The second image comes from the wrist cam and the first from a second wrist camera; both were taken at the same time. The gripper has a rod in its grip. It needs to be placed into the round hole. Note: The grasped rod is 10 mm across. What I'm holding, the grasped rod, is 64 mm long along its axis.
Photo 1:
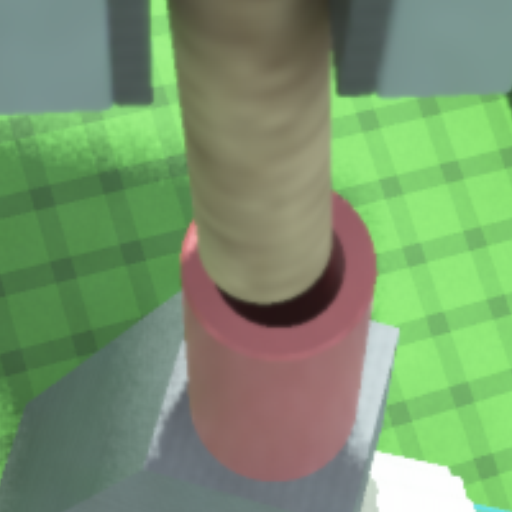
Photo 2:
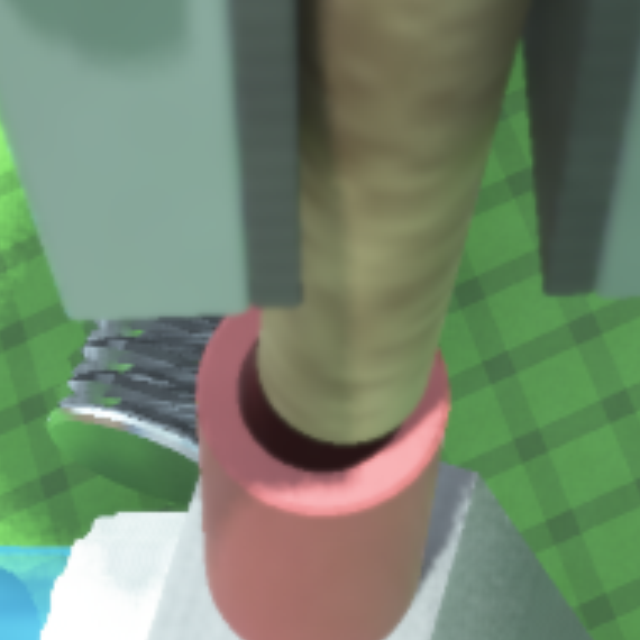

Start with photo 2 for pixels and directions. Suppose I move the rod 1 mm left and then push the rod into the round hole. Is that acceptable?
Yes. It's already straight, so go ahead.
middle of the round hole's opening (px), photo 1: (278, 263)
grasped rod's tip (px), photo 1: (264, 239)
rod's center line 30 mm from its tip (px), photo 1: (252, 52)
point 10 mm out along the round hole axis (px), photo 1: (280, 214)
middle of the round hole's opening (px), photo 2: (323, 390)
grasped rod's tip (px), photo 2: (344, 359)
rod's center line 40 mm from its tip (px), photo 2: (396, 75)
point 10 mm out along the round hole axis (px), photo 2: (326, 329)
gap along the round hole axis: 5 mm
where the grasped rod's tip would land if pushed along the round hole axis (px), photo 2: (341, 390)
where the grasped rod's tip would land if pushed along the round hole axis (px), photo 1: (264, 263)
